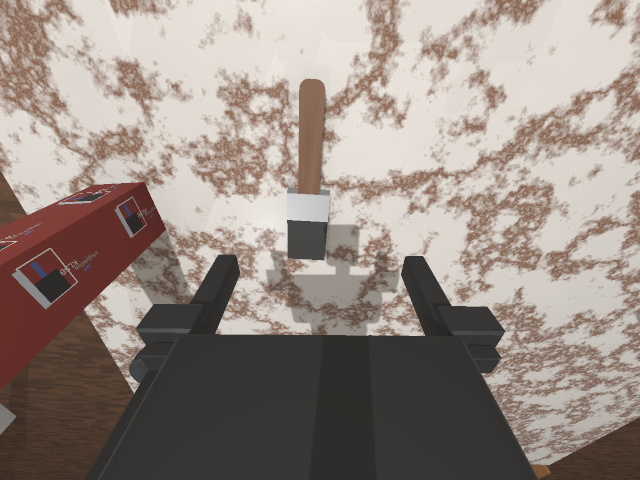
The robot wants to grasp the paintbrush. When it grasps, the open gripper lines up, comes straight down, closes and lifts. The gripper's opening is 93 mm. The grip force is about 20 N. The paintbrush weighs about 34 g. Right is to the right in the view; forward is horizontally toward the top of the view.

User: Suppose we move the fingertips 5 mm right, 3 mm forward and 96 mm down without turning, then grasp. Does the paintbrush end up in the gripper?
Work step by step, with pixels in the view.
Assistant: Open fingertips: (274, 193) and (378, 194)
Their height above the table: 4 mm
Way in: clear.
The fingers overlap it by 9 mm from their tips.
Width at the pads: 36 mm
Once gripped, the pads press on it head-on.
Weight: about 34 g
Center of mass: (308, 196), 1 mm horizontally from the middle of where it's gripped
The pads can hold that.
Answer: Yes.
